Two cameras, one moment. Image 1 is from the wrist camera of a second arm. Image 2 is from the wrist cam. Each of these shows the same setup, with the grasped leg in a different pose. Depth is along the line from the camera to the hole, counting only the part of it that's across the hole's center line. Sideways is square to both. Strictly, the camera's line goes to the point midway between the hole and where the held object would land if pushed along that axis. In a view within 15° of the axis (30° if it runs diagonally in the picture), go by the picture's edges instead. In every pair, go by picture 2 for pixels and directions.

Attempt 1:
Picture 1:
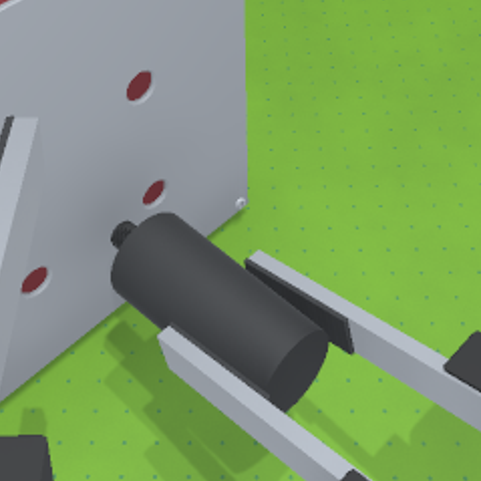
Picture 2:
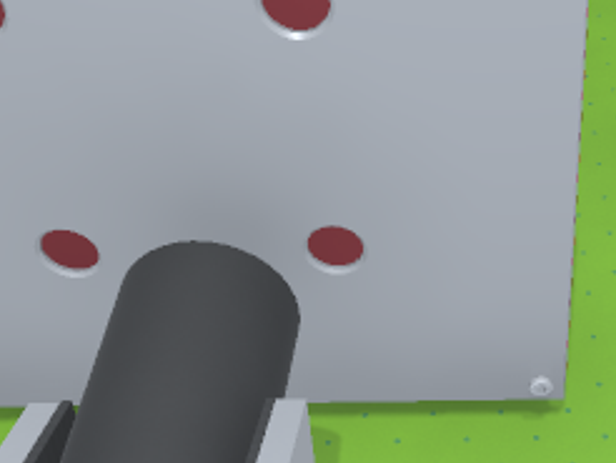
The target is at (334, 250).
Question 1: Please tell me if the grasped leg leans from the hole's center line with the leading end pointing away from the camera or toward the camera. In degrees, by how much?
away, 5°
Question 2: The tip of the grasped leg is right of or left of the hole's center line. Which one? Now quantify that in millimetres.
left, 20 mm

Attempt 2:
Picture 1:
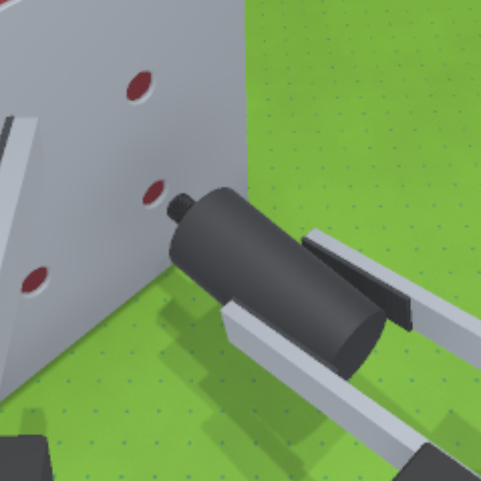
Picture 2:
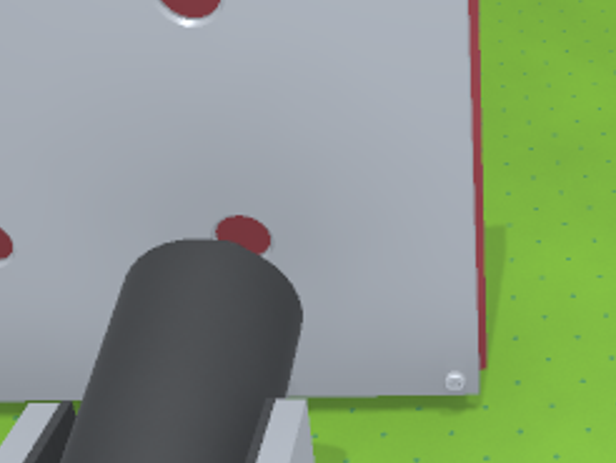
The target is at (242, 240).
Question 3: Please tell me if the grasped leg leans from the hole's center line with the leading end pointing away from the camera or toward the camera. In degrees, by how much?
0°
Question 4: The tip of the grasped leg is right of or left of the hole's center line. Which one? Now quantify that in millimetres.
left, 2 mm

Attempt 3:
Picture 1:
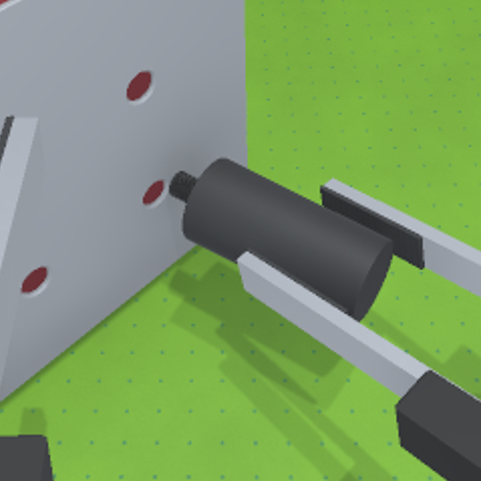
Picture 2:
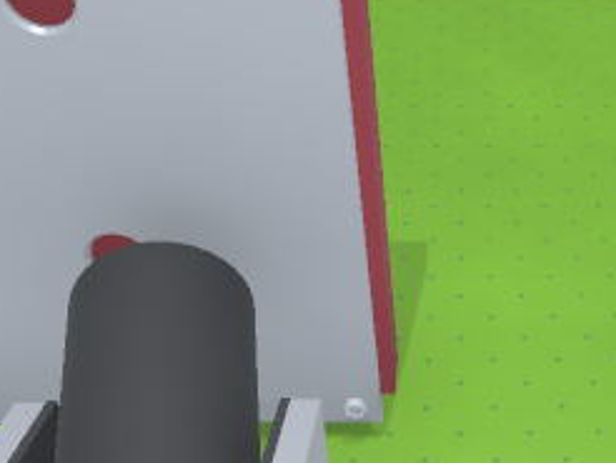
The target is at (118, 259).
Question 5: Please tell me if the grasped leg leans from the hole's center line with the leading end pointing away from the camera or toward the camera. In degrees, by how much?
away, 6°
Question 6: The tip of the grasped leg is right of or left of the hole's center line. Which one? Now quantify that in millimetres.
right, 8 mm

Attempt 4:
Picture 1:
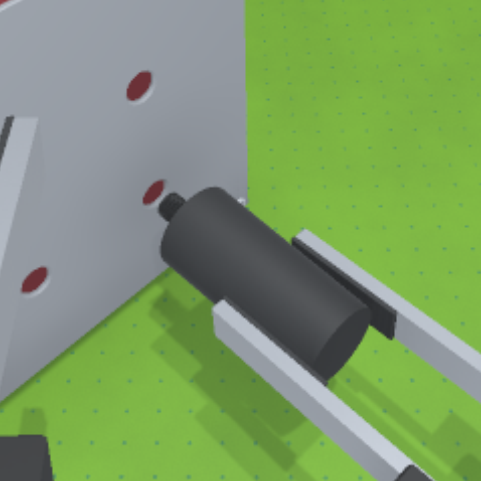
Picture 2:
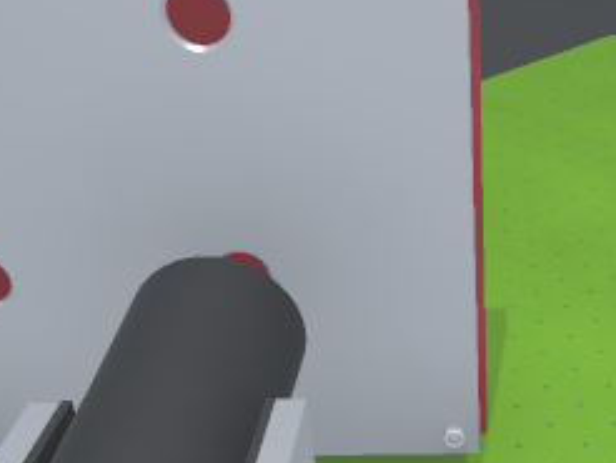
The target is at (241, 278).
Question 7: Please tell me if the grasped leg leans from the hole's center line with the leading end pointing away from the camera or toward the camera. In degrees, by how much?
0°
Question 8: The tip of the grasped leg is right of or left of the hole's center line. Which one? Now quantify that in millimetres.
0 mm

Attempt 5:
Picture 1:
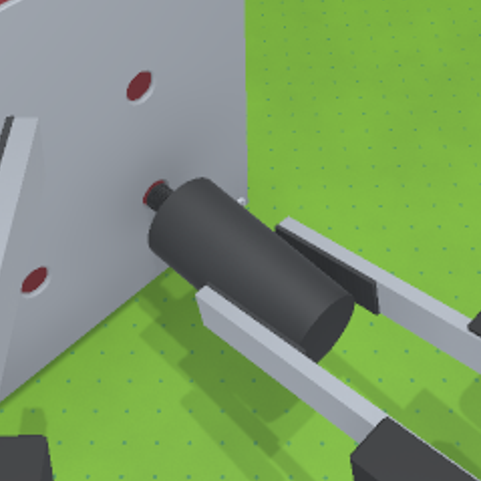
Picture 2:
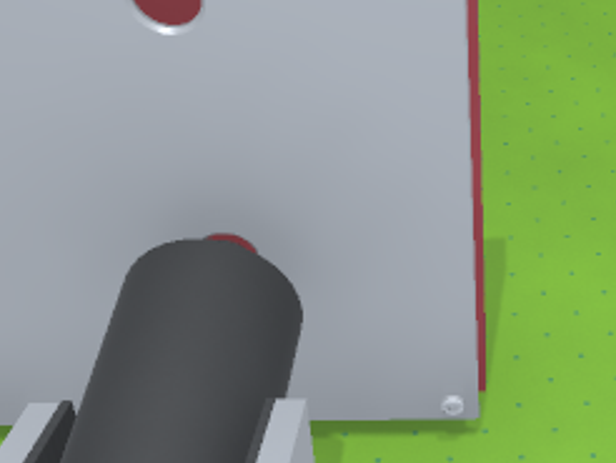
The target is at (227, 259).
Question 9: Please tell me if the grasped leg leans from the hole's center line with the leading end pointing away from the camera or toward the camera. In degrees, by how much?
0°
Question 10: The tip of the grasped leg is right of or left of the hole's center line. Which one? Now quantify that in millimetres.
0 mm

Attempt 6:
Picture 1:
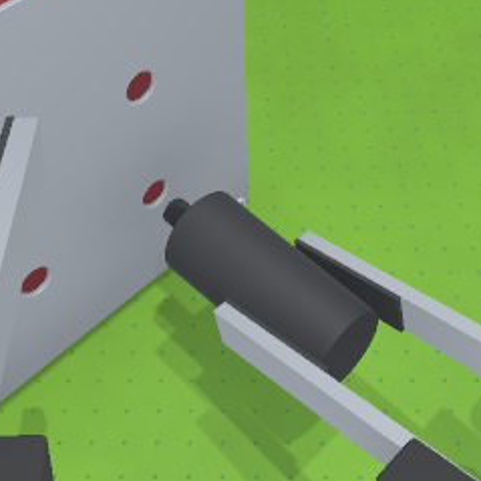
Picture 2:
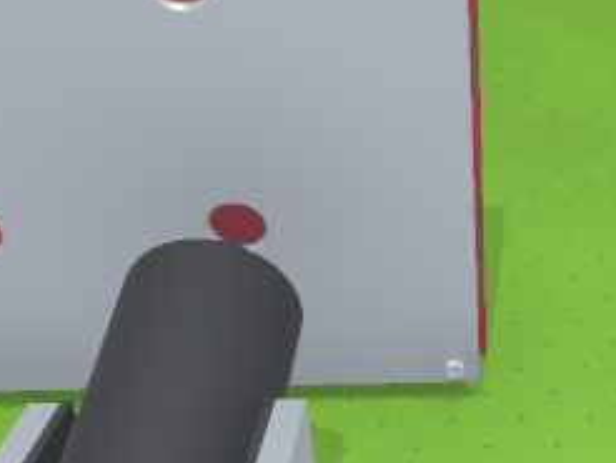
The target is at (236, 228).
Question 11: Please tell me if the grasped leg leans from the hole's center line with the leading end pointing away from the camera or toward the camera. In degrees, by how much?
away, 1°
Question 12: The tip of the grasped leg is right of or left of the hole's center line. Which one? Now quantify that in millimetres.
0 mm
